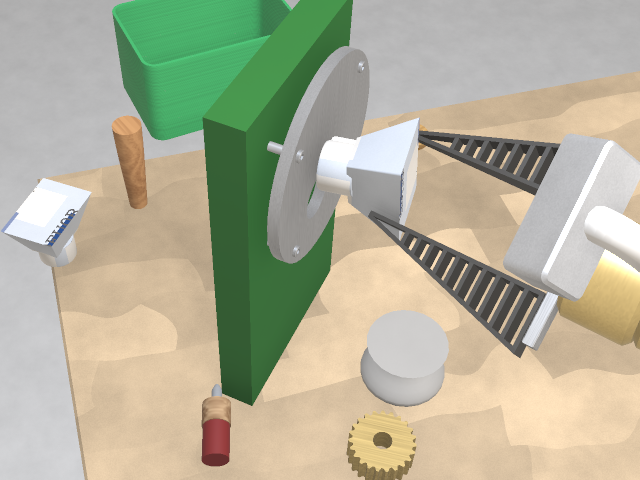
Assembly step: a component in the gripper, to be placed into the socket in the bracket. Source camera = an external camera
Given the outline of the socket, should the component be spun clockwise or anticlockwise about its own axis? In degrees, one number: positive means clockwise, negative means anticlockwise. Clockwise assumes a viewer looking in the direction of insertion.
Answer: 7
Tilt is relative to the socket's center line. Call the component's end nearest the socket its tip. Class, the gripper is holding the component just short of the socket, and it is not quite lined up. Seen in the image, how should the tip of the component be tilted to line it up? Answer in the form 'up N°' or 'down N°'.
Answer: up 8°
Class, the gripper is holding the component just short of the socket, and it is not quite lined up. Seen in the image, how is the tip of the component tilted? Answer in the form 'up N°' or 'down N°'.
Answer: down 8°
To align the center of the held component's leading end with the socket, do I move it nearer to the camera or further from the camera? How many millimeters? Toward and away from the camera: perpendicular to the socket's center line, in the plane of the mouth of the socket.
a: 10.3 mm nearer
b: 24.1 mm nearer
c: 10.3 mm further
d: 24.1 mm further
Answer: d
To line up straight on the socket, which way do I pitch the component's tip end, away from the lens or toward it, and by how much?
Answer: Away from the lens, 2°
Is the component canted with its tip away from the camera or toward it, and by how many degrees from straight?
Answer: Tip toward the camera, 2°
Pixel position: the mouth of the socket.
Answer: (317, 194)
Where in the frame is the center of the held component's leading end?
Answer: (323, 164)
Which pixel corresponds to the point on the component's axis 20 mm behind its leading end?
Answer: (359, 171)
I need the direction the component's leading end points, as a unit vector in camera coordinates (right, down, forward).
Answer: [-0.96, -0.21, 0.21]
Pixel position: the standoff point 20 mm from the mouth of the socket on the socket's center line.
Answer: (350, 206)
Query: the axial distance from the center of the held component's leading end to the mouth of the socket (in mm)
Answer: 4.3 mm
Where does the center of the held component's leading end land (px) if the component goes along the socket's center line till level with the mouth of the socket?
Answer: (316, 162)
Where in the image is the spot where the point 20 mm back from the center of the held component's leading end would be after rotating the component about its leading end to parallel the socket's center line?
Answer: (358, 176)
